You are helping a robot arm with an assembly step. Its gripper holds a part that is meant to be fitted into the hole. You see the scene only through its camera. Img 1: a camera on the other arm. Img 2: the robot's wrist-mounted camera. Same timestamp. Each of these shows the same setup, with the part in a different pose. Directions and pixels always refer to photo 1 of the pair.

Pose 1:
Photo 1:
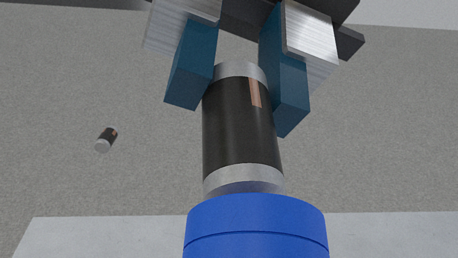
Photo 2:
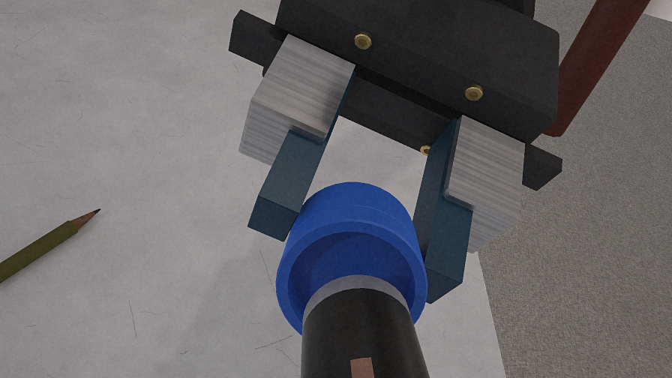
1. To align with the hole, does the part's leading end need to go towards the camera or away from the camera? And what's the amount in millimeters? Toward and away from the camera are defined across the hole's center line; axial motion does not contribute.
2.4 mm towards
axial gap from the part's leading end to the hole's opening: 4.1 mm

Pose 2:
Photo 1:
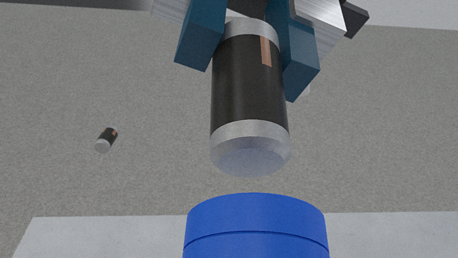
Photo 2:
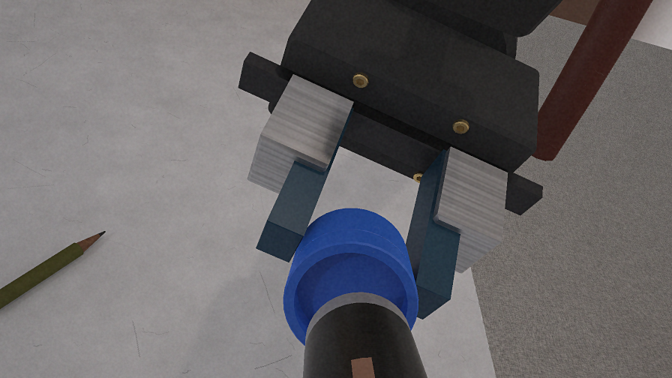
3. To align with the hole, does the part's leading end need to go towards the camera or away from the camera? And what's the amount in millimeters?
1.7 mm away
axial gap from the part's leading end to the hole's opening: 14.0 mm

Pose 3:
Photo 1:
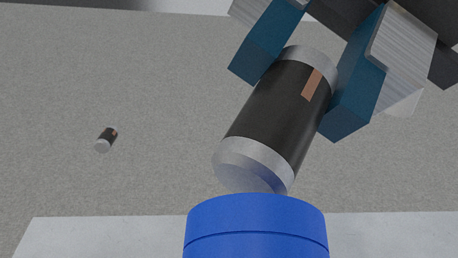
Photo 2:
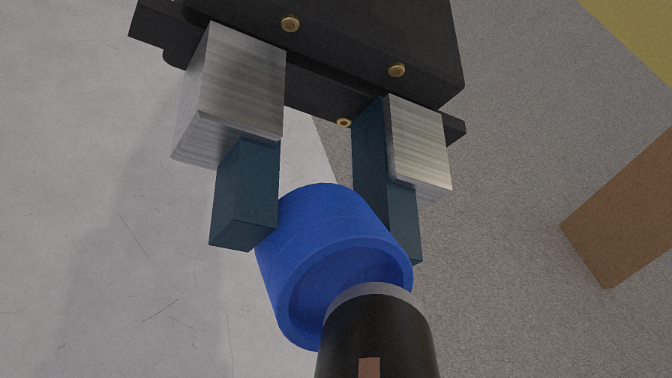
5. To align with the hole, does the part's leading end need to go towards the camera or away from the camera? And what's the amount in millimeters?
1.0 mm away
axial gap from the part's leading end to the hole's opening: 8.6 mm
